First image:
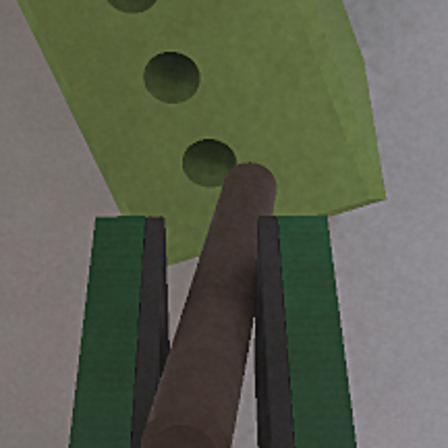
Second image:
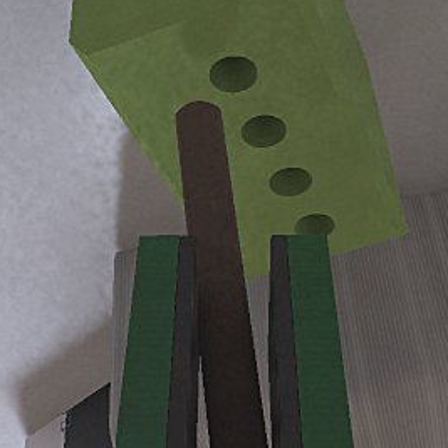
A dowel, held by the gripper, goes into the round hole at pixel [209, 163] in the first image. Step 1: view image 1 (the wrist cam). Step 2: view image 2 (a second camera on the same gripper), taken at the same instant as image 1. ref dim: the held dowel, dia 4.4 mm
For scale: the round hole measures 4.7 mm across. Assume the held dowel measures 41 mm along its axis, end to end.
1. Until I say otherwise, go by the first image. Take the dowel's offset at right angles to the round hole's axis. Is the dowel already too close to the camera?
Yes
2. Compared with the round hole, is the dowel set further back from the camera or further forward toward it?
Further forward
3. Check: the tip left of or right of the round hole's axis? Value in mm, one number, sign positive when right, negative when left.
3.6
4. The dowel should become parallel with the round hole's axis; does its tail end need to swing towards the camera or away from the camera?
Away
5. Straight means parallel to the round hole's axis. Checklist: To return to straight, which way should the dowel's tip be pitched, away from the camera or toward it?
The tip should be pitched 10° toward the camera.
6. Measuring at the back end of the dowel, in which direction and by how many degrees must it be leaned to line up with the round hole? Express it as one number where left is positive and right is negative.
-4°
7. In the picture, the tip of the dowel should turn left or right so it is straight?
left
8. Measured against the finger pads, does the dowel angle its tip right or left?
Right
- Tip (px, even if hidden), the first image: [250, 185]
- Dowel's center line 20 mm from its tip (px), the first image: [226, 284]
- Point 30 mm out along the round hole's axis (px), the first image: [182, 390]
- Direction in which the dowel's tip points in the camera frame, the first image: [0.11, -0.28, 0.95]
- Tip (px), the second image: [197, 111]
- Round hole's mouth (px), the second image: [233, 74]
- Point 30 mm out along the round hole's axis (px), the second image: [258, 340]
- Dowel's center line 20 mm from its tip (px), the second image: [221, 307]
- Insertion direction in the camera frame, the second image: [-0.06, -0.73, 0.68]
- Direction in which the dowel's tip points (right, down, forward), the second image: [-0.12, -0.84, 0.54]
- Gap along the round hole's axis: 4.5 mm
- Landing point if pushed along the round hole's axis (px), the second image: [196, 79]
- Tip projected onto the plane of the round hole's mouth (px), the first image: [251, 160]
